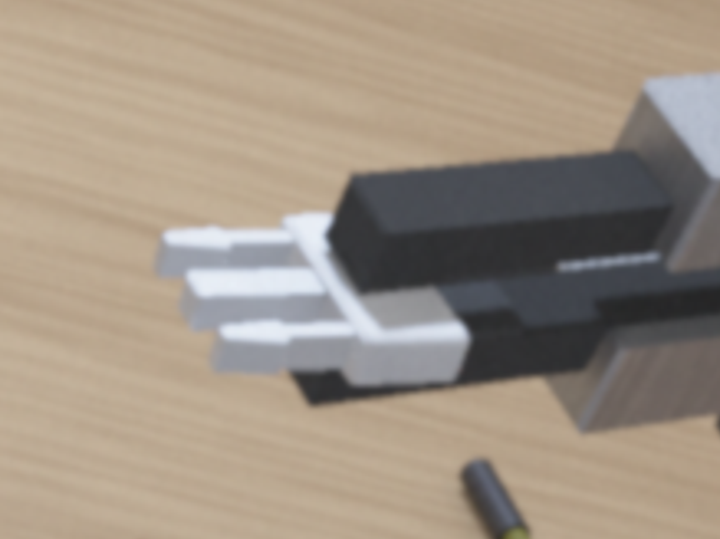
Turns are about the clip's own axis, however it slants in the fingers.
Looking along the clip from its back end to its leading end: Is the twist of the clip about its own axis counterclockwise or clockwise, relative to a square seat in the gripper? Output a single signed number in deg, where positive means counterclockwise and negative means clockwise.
-8.9

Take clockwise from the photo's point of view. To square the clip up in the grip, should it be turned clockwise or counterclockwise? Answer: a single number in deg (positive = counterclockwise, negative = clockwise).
-8.9
